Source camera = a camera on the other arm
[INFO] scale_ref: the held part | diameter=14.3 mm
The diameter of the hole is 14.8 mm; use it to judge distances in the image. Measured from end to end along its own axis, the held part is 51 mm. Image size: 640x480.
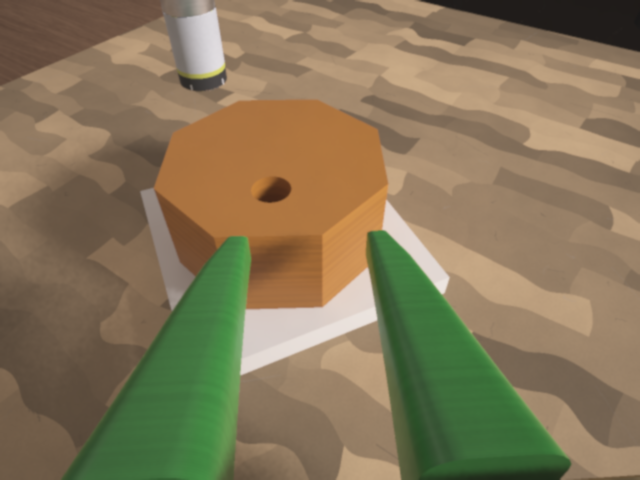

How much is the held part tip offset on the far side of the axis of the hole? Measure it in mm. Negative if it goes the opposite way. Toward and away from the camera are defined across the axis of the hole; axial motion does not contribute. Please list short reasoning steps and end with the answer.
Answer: Bottom at (203, 80), hole at (271, 189)
Gap along the axis ≈ 41.0 mm
Pushed straight in, it lands at (224, 182)
Its miss has a component of 12.8 px further from the camera
Scale that way ≈ 1.74 px/mm
Offset = 12.8 / 1.74 = 7.4 mm
Answer: 7.4

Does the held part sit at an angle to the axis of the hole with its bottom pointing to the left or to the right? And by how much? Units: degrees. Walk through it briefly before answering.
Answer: Bottom at (203, 80)
20 mm back along its center line: (190, 13)
If it were straight, that would be at (190, 13)
The difference has a component of 0.1 px to the right
At about 3.69 px/mm, that's 0.1 / 3.69 = 0.0 mm
Its rear end leans asin(0.0 / 20) = 0° that way
Answer: 0°
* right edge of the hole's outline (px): (291, 186)
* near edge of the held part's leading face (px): (204, 92)
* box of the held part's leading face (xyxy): [180, 69, 227, 92]
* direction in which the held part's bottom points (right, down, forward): [-0.01, 0.70, 0.72]
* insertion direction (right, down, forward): [-0.01, 0.69, 0.72]
